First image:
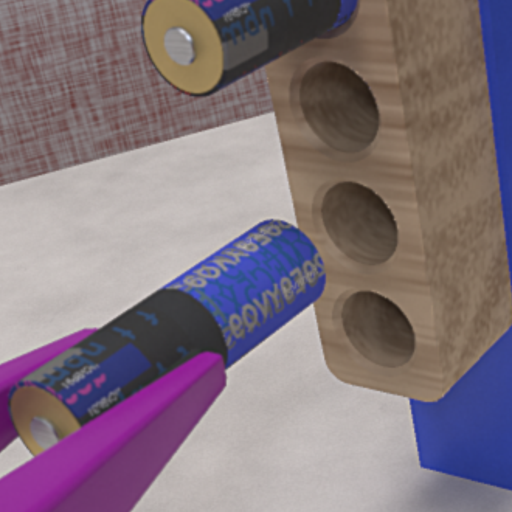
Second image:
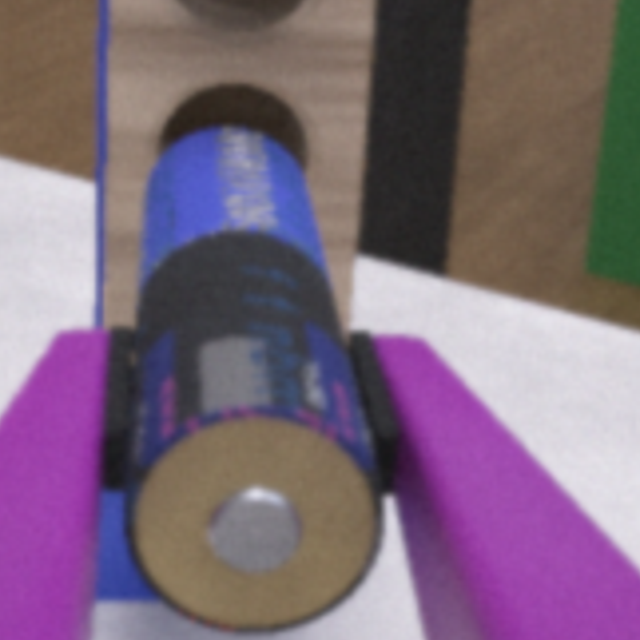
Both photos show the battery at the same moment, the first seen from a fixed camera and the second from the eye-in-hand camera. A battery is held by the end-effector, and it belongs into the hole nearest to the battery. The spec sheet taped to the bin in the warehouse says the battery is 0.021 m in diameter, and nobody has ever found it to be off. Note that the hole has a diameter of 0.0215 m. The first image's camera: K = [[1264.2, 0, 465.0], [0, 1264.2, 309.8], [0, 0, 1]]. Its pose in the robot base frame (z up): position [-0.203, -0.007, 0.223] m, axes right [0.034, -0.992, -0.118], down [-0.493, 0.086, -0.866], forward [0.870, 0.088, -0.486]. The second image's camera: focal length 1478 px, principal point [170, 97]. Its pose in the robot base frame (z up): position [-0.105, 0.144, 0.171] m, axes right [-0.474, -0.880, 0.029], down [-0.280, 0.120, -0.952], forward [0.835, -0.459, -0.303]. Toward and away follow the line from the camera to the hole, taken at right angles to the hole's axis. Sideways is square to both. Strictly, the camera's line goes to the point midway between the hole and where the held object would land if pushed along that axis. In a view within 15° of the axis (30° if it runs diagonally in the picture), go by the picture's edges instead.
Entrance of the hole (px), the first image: [355, 227]
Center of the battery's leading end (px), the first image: [287, 262]
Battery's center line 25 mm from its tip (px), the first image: [213, 315]
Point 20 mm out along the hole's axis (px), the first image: [304, 265]
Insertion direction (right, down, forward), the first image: [0.50, -0.47, 0.73]
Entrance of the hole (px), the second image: [233, 159]
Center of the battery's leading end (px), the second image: [225, 206]
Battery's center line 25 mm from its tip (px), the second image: [233, 290]
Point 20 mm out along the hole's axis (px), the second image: [240, 213]
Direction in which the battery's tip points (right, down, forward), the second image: [0.00, -0.29, 0.96]
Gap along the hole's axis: 22.9 mm
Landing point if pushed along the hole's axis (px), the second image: [219, 145]
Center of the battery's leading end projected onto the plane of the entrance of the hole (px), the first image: [346, 218]
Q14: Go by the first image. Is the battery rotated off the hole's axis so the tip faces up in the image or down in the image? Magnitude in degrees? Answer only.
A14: 1° down
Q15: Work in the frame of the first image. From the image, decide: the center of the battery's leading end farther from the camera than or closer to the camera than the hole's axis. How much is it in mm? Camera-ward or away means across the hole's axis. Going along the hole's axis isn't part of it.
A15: 0.4 mm farther
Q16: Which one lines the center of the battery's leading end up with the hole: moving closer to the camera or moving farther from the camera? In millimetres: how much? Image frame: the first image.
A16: 0.4 mm closer
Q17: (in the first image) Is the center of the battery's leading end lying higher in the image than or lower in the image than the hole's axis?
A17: Higher
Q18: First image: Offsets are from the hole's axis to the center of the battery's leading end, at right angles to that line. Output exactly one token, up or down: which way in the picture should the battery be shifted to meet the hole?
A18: down
